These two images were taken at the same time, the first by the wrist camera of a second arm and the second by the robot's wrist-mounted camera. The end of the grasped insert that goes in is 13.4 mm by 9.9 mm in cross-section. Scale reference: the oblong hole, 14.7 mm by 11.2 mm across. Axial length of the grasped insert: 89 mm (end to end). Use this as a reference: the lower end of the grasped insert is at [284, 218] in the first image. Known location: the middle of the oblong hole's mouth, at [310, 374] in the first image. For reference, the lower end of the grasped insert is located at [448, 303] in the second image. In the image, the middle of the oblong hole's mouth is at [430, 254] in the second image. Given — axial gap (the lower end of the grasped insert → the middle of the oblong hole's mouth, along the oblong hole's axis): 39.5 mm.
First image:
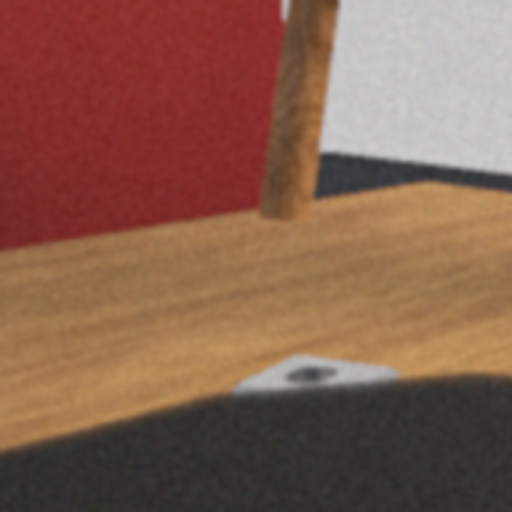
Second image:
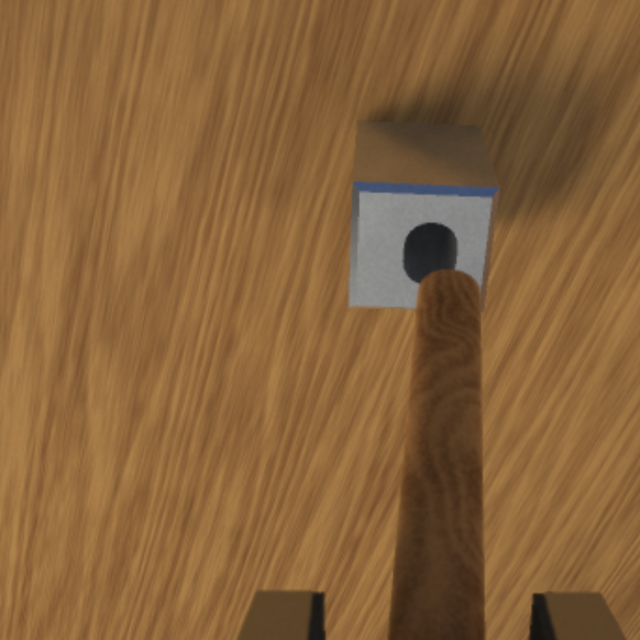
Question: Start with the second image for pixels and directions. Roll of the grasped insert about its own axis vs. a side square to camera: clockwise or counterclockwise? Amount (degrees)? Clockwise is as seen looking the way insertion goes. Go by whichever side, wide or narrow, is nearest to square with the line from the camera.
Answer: Clockwise, 1°

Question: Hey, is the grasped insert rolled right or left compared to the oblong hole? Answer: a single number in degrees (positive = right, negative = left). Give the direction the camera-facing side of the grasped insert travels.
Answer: -2

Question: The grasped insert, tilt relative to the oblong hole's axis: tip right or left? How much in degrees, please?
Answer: Right, 6°

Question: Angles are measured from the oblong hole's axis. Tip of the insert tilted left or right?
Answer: Right

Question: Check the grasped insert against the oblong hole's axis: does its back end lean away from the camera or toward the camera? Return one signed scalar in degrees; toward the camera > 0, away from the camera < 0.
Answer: -7

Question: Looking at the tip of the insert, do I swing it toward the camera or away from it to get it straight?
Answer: Away

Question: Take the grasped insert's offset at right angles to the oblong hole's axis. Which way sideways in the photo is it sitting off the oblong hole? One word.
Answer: right

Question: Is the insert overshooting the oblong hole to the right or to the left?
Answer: right

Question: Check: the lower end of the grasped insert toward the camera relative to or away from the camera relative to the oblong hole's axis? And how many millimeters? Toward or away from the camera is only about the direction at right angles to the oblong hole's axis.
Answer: Toward, 12 mm

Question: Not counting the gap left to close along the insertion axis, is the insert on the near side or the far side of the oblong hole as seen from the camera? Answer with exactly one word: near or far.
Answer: near
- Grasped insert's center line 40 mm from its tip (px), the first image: [309, 40]
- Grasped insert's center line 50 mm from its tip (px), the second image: [437, 586]
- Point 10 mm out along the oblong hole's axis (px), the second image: [433, 278]
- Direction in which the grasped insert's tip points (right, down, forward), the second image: [0.09, -0.61, 0.78]
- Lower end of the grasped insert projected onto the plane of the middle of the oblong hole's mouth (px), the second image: [433, 201]
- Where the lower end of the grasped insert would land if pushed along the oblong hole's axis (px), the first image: [285, 388]
